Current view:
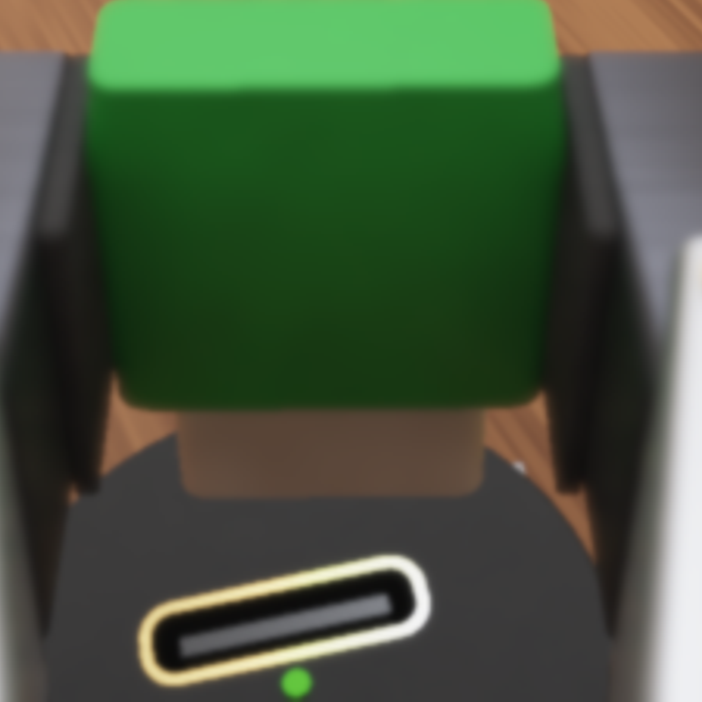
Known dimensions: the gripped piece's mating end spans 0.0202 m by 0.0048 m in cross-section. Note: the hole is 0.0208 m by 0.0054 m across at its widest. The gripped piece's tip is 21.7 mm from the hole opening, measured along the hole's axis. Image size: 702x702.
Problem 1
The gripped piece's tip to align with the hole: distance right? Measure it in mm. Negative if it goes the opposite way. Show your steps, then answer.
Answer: Leading end at (332, 468), hole at (284, 619)
Gap along the axis ≈ 21.7 mm
Pushed straight in, it lands at (352, 646)
Its miss has a component of 63.9 px right
Scale that way ≈ 13.17 px/mm
Offset = 63.9 / 13.17 = 4.9 mm
=> -4.9
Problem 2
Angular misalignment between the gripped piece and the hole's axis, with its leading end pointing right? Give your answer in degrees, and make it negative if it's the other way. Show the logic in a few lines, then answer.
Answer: Leading end at (332, 468)
30 mm back along its center line: (325, 145)
If it were straight, that would be at (293, 144)
The difference has a component of 31.3 px right
At about 17.5 px/mm, that's 31.3 / 17.5 = 1.8 mm
Its tail end leans asin(1.8 / 30) = 3° that way, so its leading end points left
=> -3
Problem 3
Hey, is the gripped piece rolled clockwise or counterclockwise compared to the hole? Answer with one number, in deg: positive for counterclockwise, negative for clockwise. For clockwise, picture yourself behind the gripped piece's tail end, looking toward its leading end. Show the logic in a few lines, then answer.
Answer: Across its leading end, its midline runs from (183, 469) to (480, 467)
Matched to the hole, that would run from (183, 493) to (476, 444)
So it's rolled about 11° clockwise
=> -11
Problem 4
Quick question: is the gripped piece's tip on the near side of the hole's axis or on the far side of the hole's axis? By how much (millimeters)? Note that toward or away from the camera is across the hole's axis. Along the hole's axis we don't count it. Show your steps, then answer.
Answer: Leading end at (332, 468), hole at (284, 619)
Gap along the axis ≈ 21.7 mm
Pushed straight in, it lands at (352, 646)
Its miss has a component of 37.7 px to the near side
Scale that way ≈ 12.03 px/mm
Offset = 37.7 / 12.03 = 3.1 mm
=> near side, 3.1 mm
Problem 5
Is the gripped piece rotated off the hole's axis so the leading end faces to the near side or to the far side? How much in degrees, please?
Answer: far side, 1°
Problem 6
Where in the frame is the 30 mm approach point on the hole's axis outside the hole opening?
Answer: (244, 363)
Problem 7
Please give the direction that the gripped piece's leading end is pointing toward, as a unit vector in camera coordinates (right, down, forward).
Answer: [0.01, 0.80, 0.60]
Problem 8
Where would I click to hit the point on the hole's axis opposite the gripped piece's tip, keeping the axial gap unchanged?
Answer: (256, 442)
